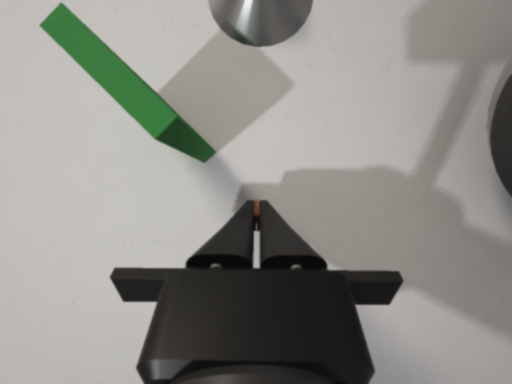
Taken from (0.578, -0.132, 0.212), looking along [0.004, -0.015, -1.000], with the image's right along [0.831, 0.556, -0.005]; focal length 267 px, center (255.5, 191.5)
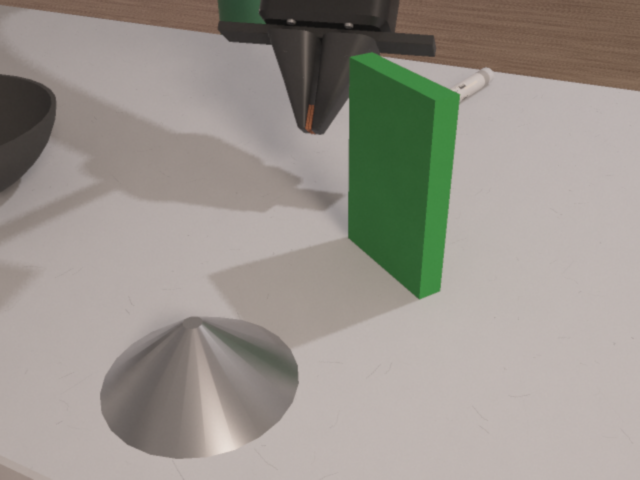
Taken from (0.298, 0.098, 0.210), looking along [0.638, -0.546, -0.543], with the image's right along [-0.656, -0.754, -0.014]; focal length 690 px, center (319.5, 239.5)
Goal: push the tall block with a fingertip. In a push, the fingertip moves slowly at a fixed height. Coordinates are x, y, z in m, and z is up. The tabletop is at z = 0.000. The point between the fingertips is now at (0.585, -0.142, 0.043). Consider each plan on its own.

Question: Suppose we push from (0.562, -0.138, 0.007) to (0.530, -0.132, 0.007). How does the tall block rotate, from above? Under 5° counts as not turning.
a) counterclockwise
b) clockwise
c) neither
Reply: c

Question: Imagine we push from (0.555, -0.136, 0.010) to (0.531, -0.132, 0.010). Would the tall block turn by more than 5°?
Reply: No.

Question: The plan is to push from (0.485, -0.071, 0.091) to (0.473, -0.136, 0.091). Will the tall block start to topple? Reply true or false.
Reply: true

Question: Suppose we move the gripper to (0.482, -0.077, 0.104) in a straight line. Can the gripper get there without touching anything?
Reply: No.

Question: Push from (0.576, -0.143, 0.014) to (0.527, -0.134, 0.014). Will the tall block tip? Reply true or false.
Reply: false

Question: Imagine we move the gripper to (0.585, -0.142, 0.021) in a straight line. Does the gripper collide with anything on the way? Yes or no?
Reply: No
